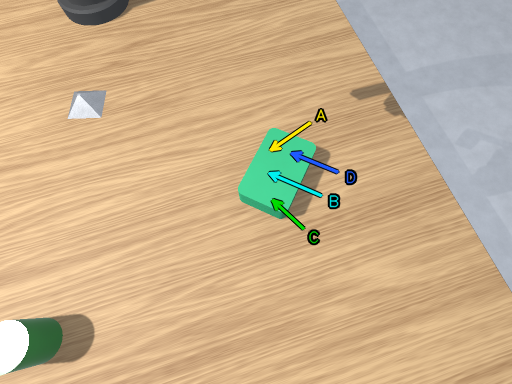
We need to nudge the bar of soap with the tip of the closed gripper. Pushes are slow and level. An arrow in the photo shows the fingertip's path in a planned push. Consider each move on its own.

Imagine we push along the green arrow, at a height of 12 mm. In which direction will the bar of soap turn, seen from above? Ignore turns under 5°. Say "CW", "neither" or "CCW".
CW

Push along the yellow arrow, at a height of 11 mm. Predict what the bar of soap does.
It slides, and turns counterclockwise by about 15° (seen from above).

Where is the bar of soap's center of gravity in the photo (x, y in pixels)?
(277, 172)

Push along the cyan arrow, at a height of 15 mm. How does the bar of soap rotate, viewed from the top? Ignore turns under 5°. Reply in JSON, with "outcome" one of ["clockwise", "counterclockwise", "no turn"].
{"outcome": "clockwise"}
